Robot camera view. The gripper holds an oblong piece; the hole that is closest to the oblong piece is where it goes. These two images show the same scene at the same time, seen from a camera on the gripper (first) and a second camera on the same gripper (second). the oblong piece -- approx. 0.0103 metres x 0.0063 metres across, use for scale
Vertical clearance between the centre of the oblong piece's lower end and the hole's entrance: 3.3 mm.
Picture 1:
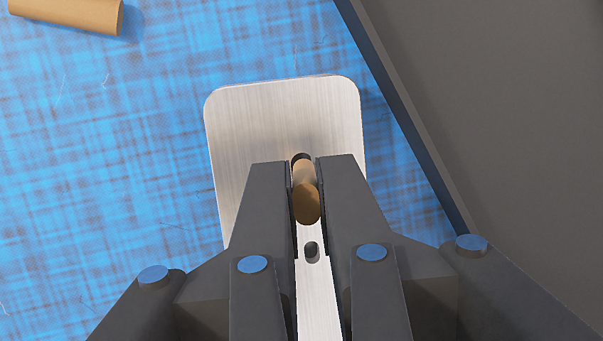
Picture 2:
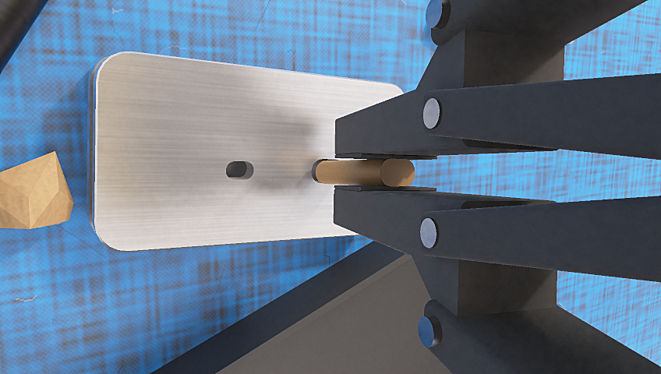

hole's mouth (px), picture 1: (302,170)
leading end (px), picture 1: (304,175)
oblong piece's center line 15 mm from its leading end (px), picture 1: (305,189)
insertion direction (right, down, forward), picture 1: [-0.13, -0.21, 0.97]
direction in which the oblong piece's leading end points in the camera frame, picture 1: [-0.01, -0.22, 0.97]
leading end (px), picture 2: (331,172)
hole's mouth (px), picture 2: (328,171)
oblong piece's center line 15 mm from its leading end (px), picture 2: (363,172)
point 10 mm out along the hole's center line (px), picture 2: (347,175)
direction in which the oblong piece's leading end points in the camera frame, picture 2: [-0.53, -0.03, 0.85]
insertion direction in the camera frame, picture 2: [-0.52, -0.15, 0.84]
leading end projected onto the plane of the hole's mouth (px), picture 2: (325,170)
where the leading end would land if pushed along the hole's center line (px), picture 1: (302,173)
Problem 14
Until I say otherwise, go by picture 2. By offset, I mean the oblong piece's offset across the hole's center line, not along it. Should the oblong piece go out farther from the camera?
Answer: Yes
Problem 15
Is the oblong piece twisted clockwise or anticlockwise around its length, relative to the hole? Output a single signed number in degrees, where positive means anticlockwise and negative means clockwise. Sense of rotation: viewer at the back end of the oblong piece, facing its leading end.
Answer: 0
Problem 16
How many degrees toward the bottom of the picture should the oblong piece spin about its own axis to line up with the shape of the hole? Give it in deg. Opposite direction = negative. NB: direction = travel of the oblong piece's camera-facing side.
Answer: 0
